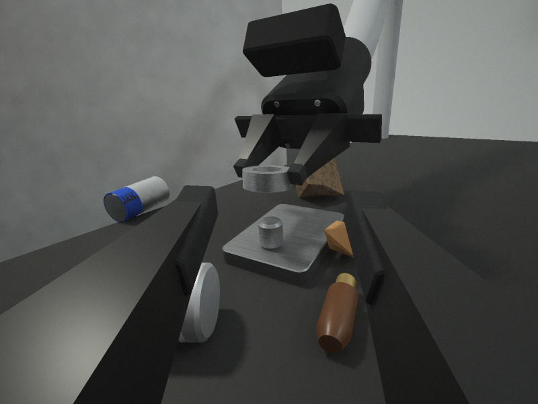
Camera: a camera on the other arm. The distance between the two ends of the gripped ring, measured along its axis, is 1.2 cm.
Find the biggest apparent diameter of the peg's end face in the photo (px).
19
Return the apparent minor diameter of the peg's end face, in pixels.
8
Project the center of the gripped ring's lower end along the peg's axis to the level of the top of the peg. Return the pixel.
[269, 220]
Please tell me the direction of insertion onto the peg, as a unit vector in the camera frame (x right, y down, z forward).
[0.05, 0.92, 0.38]
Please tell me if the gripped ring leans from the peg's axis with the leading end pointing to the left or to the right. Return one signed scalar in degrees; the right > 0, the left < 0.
-3
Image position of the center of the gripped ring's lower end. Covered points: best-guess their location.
[267, 186]
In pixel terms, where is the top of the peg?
[270, 220]
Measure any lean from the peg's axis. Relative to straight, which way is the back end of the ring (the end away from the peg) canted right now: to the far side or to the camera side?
Far side
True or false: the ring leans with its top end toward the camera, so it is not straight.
False
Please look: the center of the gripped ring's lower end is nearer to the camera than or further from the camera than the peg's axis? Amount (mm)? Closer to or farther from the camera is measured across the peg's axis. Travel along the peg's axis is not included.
0 mm
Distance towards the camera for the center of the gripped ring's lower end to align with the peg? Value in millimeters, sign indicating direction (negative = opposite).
0
